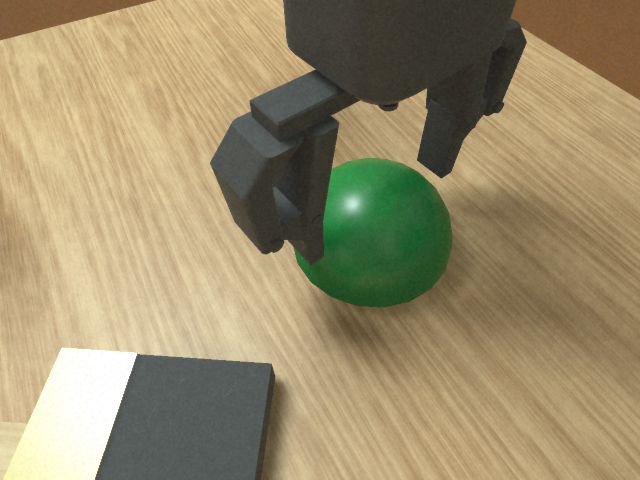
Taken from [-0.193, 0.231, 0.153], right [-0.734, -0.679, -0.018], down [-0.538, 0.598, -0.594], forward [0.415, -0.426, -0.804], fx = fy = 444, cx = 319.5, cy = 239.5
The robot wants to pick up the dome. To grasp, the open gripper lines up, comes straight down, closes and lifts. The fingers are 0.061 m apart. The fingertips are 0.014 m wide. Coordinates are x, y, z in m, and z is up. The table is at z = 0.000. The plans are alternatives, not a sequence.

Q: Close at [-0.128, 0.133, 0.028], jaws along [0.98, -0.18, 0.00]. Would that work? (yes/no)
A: no

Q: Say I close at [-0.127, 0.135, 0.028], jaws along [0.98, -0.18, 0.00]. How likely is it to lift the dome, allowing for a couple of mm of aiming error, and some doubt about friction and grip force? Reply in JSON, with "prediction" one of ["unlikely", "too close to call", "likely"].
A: {"prediction": "unlikely"}
